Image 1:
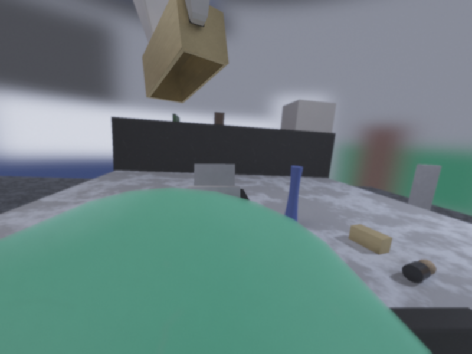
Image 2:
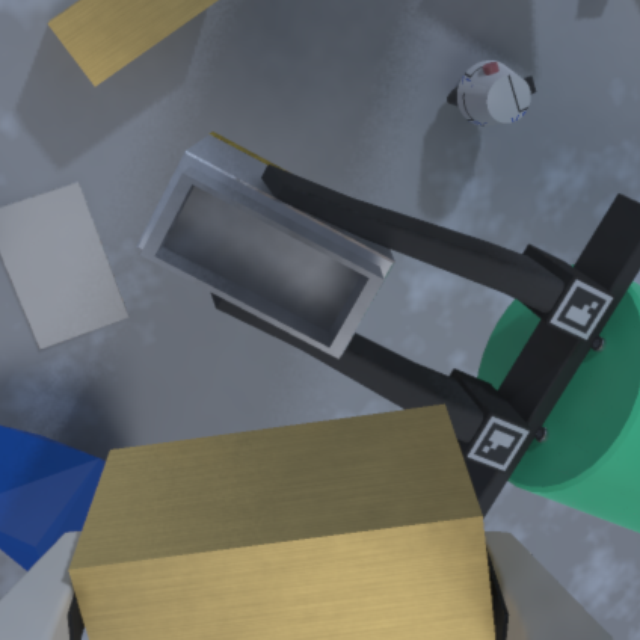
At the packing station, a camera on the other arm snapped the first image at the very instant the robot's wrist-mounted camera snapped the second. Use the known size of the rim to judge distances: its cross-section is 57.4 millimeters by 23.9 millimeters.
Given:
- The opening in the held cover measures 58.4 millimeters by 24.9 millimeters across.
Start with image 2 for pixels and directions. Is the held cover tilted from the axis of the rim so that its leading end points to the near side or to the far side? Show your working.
Leading end at (288, 491)
30 mm back along its center line: (288, 618)
If it were straight, that would be at (282, 594)
The difference has a component of 24.9 px to the far side
At about 5.87 px/mm, that's 24.9 / 5.87 = 4.2 mm
Its back end leans asin(4.2 / 30) = 8° that way, so its leading end points to the near side
Final answer: Near side
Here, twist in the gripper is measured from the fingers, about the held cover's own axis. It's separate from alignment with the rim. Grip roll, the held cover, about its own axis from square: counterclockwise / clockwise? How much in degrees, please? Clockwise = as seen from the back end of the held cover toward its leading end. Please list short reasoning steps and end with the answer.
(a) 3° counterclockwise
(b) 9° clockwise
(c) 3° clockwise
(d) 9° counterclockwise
Across its leading end, its midline runs from (127, 513) to (452, 469)
Square in the fingers, that would run from (123, 491) to (452, 491)
So it's rolled about 9° counterclockwise
Final answer: d
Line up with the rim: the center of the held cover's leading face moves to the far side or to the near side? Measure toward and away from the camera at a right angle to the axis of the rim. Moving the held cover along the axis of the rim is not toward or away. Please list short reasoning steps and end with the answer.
Image 2: leading end at (288, 491), rim at (261, 267)
Image 1: leading end at (182, 82), rim at (217, 171)
Let g be the gap along the axis, d the offset away from image 2's camera, and s the offset to the right in image 2
s ≈ 12.4 mm
In image 2 it looks 40.0 mm out along the axis: 0.26 g + 0.96 d - 0.11 s = 40.0
In image 1 it looks 57.6 mm out along the axis: 0.99 g + 0.04 d + 0.14 s = 57.6
Solving: g = 55.3 mm, d = 28.1 mm
Final answer: Near side
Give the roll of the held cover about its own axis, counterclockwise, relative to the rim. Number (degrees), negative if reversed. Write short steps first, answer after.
Across its leading end, its midline runs from (127, 513) to (452, 469)
Matched to the rim, that would run from (138, 424) to (429, 554)
So it's rolled about 37° counterclockwise
Final answer: 37
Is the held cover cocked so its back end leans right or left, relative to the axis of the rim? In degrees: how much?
Right, 3°
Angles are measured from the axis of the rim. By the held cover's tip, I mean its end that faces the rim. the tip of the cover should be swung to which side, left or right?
right
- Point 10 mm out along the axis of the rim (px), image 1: (217, 157)
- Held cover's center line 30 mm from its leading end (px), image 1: (177, 37)
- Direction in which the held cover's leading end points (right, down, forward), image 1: [0.11, 0.99, -0.01]
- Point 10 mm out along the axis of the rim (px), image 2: (259, 277)
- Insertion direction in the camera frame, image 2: [0.03, -0.15, 0.99]
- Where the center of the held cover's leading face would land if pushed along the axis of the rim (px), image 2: (295, 379)
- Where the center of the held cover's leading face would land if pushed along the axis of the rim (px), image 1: (179, 165)
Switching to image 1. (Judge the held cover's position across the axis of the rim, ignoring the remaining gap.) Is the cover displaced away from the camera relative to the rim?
No
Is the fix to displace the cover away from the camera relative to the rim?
Yes
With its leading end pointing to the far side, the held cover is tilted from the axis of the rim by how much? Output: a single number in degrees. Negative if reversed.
5
